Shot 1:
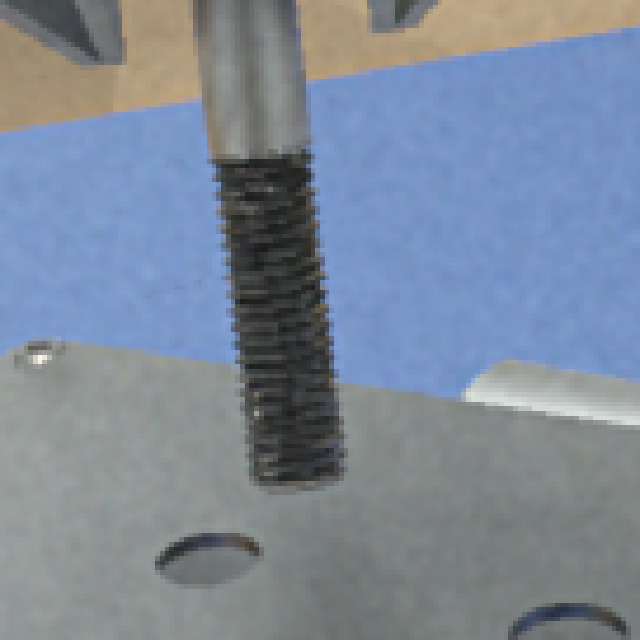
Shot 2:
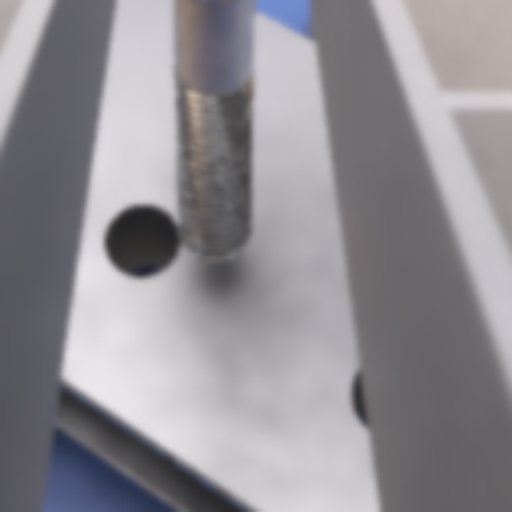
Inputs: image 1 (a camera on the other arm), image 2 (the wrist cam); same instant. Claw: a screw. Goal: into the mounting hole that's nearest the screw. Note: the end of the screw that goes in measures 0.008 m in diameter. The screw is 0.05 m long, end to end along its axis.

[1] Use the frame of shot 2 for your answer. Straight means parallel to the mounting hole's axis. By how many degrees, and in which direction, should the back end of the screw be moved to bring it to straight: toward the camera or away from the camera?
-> 12.0°, toward the camera
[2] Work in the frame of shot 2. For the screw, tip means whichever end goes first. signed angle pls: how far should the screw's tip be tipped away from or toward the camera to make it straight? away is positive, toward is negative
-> +12.0°
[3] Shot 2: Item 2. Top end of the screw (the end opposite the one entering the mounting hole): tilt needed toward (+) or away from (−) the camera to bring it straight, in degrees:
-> 12.0°
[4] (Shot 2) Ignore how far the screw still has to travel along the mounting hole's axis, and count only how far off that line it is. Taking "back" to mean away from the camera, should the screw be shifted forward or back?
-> back
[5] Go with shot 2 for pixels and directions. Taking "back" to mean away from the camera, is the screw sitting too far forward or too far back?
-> too far forward
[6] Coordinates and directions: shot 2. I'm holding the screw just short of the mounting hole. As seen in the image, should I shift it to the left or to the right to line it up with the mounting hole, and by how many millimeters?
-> To the left, 8 mm
